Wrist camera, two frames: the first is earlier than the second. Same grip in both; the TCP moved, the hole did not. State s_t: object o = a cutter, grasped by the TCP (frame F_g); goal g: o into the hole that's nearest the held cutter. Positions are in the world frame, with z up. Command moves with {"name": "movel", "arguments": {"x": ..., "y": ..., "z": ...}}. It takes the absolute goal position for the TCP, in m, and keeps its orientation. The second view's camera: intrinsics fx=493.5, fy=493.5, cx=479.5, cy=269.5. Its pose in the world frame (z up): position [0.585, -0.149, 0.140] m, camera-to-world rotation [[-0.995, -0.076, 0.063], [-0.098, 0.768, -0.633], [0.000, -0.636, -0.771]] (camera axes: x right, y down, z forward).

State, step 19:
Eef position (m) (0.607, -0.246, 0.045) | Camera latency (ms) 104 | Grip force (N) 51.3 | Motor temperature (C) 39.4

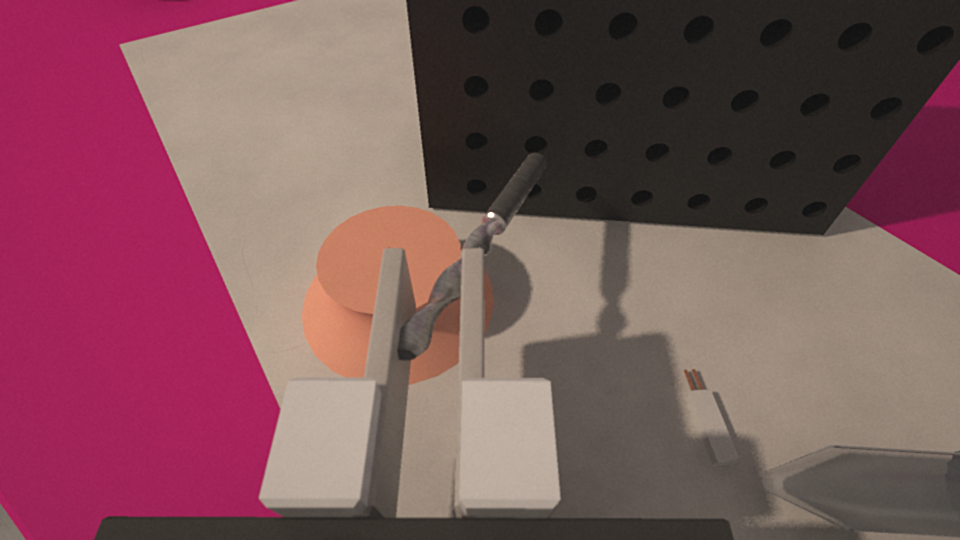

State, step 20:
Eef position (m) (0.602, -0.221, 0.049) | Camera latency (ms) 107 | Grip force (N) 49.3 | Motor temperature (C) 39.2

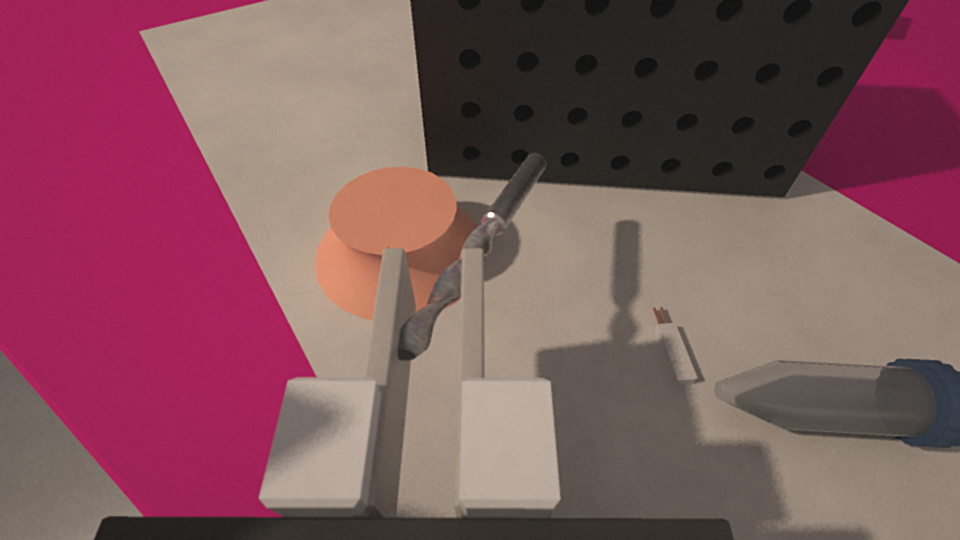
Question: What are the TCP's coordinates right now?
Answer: (0.602, -0.221, 0.049)

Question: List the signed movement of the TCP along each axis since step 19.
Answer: (-0.005, 0.025, 0.004)

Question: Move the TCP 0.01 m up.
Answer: {"name": "movel", "arguments": {"x": 0.602, "y": -0.221, "z": 0.059}}

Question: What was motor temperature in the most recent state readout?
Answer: 39.2 C
